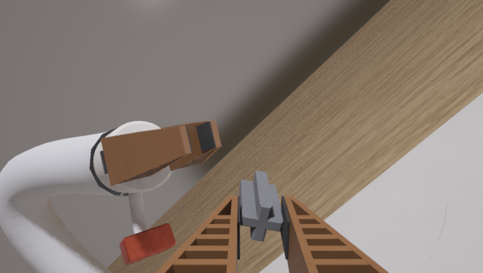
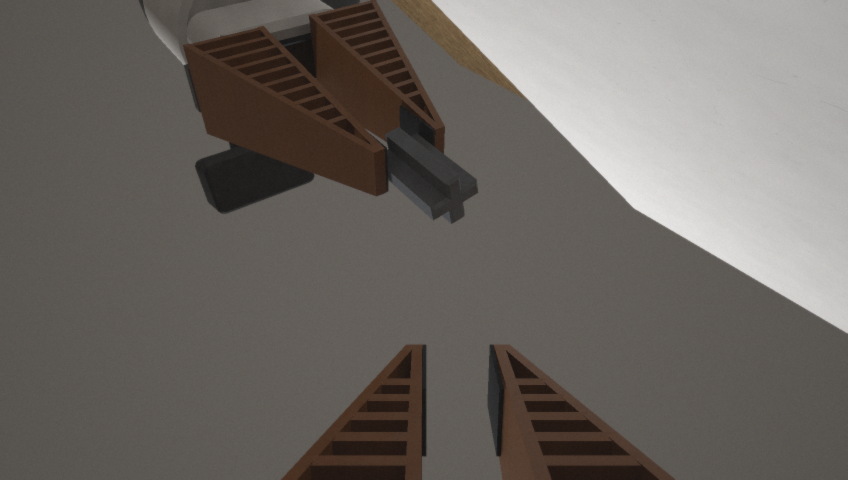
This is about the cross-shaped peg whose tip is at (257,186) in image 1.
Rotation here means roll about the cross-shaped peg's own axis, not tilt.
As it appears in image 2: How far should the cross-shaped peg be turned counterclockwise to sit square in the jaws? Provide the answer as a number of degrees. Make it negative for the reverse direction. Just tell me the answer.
-11

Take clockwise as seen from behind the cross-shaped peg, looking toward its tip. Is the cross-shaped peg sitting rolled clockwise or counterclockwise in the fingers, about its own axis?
clockwise

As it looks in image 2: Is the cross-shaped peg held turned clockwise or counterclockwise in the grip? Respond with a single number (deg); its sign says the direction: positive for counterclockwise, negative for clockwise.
11
